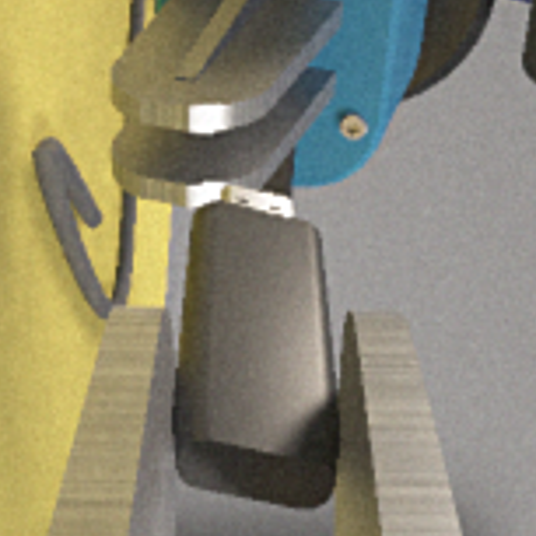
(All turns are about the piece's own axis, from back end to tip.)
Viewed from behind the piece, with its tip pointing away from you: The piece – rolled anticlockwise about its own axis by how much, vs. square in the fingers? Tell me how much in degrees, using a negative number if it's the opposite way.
-15
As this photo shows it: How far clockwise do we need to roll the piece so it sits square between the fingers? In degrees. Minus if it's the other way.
-15
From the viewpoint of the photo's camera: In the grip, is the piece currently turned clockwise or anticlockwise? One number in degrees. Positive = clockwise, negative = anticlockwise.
15
